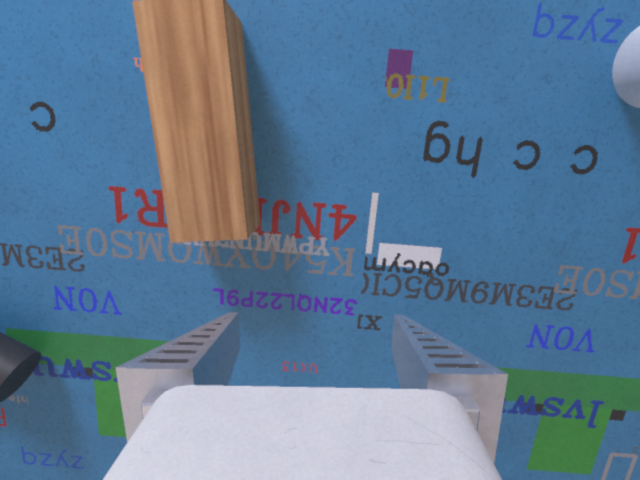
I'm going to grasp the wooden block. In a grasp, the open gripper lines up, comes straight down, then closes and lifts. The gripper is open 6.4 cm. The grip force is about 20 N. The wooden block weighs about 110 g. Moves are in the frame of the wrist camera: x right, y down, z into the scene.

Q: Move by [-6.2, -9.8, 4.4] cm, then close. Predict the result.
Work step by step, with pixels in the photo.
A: Open fingertips: [142, 127] and [260, 128]
Their height above the table: 1.9 cm
Way in: clear.
The fingers overlap it by 1.9 cm from their tips.
Width at the pads: 4.1 cm
Once gripped, the pads press on it head-on.
Weight: about 110 g
Center of mass: [206, 130], 0.1 cm horizontally from the middle of where it's gripped
The pads can hold that.
Answer: It's held firmly, and lifts cleanly.
